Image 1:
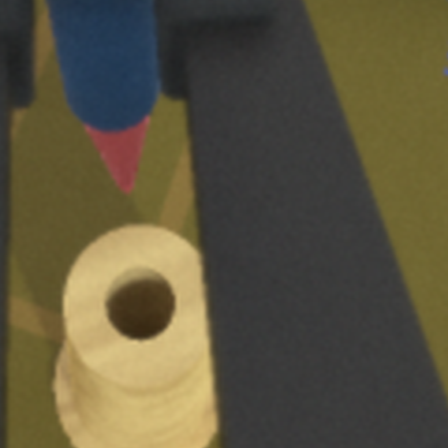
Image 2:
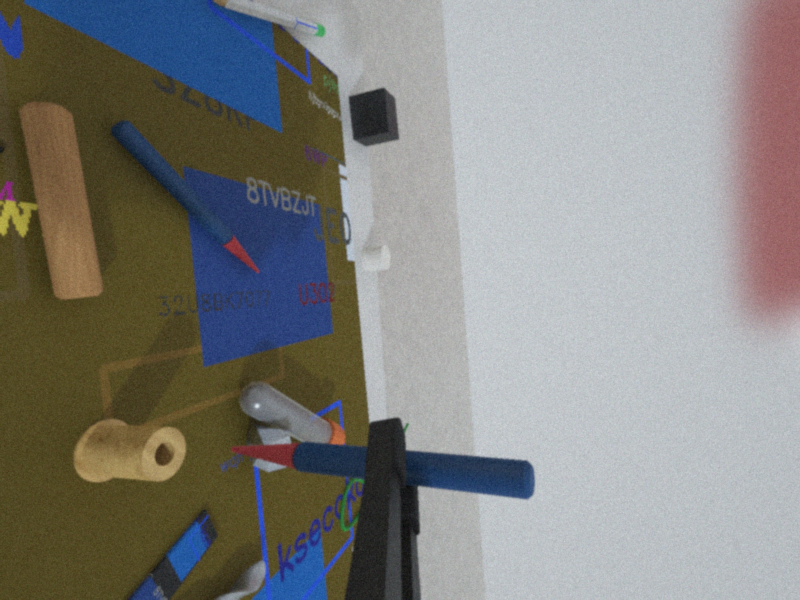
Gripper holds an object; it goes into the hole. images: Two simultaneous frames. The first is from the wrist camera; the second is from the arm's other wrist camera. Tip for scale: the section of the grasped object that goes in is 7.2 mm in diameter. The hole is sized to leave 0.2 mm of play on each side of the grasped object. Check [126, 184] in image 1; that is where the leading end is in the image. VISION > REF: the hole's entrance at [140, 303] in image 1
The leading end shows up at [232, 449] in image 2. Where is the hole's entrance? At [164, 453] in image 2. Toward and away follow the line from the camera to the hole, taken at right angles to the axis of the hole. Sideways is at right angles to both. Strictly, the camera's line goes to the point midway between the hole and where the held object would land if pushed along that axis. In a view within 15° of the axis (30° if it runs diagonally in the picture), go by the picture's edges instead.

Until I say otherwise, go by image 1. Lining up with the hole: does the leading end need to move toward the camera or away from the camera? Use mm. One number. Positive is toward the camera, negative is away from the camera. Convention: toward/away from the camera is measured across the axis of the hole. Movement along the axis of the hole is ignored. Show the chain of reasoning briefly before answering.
Image 1: leading end at [126, 184], hole at [140, 303]
Image 2: leading end at [232, 449], hole at [164, 453]
Let g be the gap along the axis, d the offset away from image 1's camera, and s the offset to the right in image 1
s ≈ -1.3 mm
In image 1 it looks 10.4 mm out along the axis: 0.31 g + 0.95 d + 0.01 s = 10.4
In image 2 it looks 18.2 mm out along the axis: 0.67 g + 0.53 d + 0.52 s = 18.2
Solving: g = 26.3 mm, d = 2.4 mm
So: 2.4
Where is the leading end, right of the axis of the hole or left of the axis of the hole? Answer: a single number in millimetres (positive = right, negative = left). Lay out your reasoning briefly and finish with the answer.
Leading end at [126, 184], hole at [140, 303]
Gap along the axis ≈ 26.2 mm
Pushed straight in, it lands at [127, 281]
Its miss has a component of 12.4 px left
Scale that way ≈ 9.23 px/mm
Offset = 12.4 / 9.23 = 1.3 mm
So: -1.3
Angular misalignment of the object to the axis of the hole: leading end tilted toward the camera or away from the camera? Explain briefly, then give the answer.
If it were straight, the object would be seen about 22° from end-on
It's seen about 17° from end-on
Its back end leans 22 - 17 = 5° toward the camera, so its leading end points away from the camera
So: Away
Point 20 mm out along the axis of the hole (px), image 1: [140, 232]
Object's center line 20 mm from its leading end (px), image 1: [116, 113]
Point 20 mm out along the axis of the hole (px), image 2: [213, 456]
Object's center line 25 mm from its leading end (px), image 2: [297, 455]
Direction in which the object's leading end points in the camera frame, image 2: [-0.90, 0.07, 0.44]
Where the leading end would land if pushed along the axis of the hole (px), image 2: [168, 445]
